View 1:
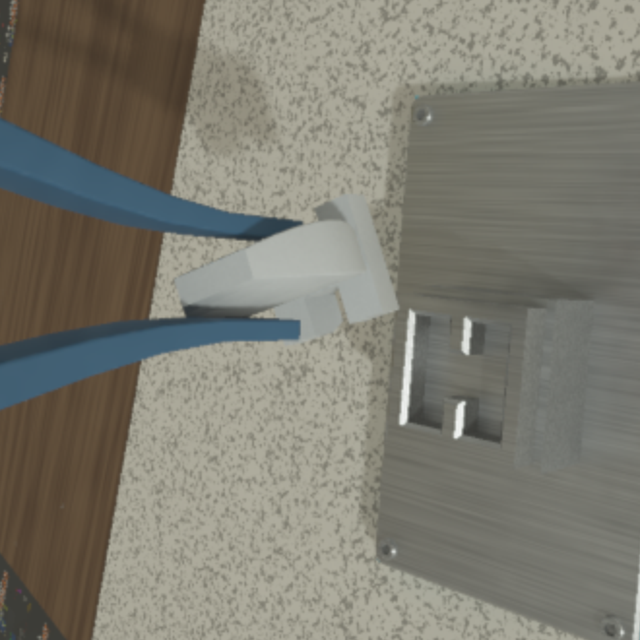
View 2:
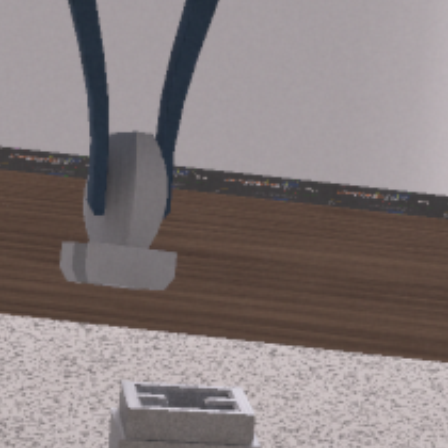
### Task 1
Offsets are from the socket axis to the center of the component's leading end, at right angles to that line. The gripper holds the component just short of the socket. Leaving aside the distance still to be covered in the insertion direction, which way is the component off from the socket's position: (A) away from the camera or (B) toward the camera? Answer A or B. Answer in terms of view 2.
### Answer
B
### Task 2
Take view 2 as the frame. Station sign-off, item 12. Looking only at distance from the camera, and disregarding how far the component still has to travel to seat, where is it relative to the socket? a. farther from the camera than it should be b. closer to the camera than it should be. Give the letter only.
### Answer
b
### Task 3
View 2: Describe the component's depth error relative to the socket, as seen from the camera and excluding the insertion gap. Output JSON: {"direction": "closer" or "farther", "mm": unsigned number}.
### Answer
{"direction": "closer", "mm": 9.5}
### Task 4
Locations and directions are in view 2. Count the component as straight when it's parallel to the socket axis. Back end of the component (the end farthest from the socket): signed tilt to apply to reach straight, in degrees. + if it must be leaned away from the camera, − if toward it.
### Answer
-11.1°
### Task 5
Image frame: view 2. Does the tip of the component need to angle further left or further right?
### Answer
Further right
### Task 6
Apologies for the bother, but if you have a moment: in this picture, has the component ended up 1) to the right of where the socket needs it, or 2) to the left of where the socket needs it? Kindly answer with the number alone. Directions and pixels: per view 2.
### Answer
2
